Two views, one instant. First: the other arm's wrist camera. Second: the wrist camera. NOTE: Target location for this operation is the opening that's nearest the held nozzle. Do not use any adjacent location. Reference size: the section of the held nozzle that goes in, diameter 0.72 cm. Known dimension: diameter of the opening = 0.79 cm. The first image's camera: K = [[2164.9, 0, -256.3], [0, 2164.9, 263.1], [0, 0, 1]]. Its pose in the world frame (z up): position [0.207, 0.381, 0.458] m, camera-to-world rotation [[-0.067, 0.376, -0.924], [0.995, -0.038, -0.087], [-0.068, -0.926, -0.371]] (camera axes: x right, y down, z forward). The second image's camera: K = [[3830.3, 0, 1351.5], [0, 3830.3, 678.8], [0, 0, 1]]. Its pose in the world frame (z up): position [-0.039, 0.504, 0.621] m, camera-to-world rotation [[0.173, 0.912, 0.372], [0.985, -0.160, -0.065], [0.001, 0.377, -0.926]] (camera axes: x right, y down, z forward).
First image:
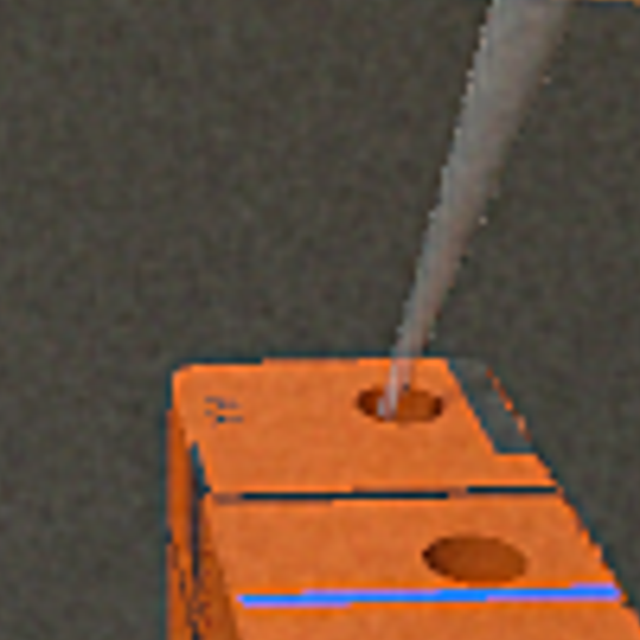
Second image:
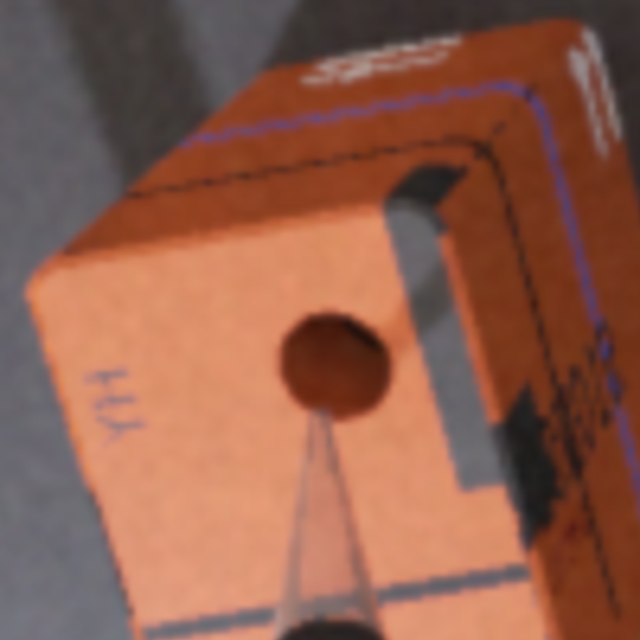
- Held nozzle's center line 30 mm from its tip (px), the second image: (326, 579)
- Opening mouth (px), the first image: (399, 404)

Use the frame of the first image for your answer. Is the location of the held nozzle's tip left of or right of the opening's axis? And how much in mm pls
Left, 1 mm

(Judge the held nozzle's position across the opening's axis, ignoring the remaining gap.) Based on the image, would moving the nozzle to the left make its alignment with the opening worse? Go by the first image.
Yes
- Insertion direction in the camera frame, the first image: [0.07, 0.93, 0.37]
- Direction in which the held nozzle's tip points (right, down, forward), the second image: [-0.25, -0.39, 0.88]
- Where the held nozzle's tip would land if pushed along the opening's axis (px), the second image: (321, 415)
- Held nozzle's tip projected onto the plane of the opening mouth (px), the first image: (385, 421)

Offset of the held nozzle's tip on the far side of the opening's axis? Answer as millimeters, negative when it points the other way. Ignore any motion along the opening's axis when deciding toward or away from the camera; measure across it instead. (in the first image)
-4

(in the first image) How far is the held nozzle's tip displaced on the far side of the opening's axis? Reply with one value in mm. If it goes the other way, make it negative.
-4
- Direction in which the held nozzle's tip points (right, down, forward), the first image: [-0.17, 0.88, 0.45]
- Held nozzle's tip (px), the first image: (385, 415)
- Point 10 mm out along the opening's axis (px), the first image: (404, 302)
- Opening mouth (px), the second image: (335, 366)
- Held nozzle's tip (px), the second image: (319, 418)

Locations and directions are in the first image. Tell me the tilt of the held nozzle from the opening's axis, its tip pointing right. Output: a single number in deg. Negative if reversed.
-15
